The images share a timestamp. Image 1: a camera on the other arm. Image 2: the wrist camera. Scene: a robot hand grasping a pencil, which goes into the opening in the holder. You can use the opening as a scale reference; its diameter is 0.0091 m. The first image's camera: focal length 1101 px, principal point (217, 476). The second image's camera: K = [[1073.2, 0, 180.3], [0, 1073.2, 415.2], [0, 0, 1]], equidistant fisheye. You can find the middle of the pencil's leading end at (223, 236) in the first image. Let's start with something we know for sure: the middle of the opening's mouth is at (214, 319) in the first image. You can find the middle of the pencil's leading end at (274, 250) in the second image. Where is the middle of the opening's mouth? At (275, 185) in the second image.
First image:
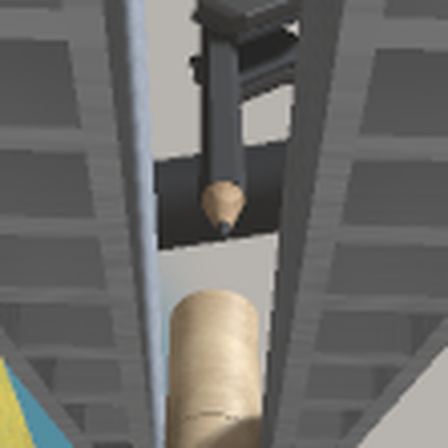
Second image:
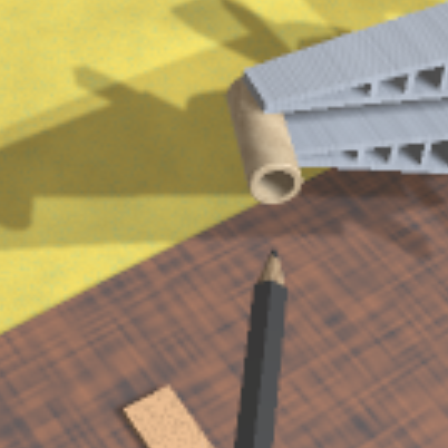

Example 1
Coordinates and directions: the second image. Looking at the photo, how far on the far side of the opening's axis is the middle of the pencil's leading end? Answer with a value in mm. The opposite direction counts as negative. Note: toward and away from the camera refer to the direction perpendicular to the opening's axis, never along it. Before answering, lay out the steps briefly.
The second image: leading end at (274, 250), opening at (275, 185)
The first image: leading end at (223, 236), opening at (214, 319)
Let g be the gap along the axis, d the offset away from the second image's camera, and s the offset to the right in the second image
s ≈ -4.0 mm
In the second image it looks 13.7 mm out along the axis: 0.68 g + 0.74 d + 0.01 s = 13.7
In the first image it looks 1.3 mm across the axis (right is positive): -0.96 d + 0.29 s = 1.3
Solving: g = 23.0 mm, d = -2.6 mm
Final answer: -2.6
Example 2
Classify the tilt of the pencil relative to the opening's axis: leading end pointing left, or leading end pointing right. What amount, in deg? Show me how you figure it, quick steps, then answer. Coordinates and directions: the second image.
Leading end at (274, 250)
30 mm back along its center line: (263, 354)
If it were straight, that would be at (299, 354)
The difference has a component of 35.0 px left
At about 4.96 px/mm, that's 35.0 / 4.96 = 7.1 mm
Its tail end leans asin(7.1 / 30) = 14° that way, so its leading end points right
Final answer: 14° right
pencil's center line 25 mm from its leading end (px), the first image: (222, 170)
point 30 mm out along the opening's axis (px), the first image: (216, 185)
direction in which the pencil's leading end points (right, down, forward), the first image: [0.01, 0.64, -0.77]
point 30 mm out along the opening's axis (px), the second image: (299, 275)
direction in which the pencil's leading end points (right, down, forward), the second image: [0.13, -0.80, 0.59]
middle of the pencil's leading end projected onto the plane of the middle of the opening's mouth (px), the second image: (257, 181)
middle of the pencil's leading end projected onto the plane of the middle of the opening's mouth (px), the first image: (222, 341)
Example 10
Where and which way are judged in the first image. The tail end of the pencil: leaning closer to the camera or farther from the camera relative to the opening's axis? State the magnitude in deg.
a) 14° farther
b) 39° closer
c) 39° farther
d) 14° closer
a
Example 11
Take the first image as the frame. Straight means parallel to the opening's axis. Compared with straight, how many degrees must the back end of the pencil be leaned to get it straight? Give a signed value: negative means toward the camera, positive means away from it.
-14°
